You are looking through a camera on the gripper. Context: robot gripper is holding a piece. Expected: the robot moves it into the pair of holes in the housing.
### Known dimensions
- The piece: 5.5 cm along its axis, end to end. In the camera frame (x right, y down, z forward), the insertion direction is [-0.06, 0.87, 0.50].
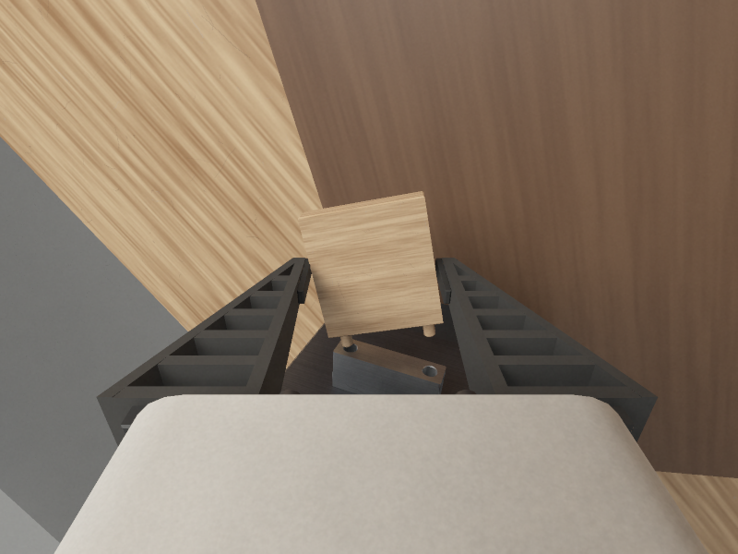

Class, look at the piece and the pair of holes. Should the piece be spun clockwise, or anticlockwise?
clockwise

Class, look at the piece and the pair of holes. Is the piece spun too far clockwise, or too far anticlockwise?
anticlockwise

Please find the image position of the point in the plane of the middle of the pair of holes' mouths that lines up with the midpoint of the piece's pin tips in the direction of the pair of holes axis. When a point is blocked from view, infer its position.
(387, 350)

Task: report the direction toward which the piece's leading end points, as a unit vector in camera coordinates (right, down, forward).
[0.19, 0.91, 0.36]

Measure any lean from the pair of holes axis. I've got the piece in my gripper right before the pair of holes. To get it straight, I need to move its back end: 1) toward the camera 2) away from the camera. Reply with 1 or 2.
1

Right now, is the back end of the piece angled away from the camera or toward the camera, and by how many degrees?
Away from the camera, 7 degrees

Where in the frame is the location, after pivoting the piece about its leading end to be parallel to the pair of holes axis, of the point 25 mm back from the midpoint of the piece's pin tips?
(394, 285)

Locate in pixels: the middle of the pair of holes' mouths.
(389, 359)

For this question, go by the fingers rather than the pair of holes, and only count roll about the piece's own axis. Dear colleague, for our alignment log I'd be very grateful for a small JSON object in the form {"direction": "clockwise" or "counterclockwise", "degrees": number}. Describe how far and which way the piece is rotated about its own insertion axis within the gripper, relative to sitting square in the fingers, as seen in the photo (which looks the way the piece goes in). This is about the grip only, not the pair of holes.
{"direction": "clockwise", "degrees": 5}

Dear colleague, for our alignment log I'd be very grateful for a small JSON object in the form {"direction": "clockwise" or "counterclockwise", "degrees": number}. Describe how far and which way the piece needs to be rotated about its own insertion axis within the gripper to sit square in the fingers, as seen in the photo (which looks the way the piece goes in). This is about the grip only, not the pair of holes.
{"direction": "counterclockwise", "degrees": 5}

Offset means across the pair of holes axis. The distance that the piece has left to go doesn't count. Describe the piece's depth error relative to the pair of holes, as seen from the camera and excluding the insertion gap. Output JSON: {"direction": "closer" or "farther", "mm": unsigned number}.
{"direction": "farther", "mm": 4.8}

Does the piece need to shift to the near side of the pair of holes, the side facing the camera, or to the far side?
near

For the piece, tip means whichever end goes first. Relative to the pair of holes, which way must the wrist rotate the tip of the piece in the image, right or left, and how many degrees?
Left, 15 degrees

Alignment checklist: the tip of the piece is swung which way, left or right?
right

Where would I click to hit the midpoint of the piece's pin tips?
(388, 340)

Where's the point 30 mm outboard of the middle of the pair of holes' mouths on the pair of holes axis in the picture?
(396, 293)
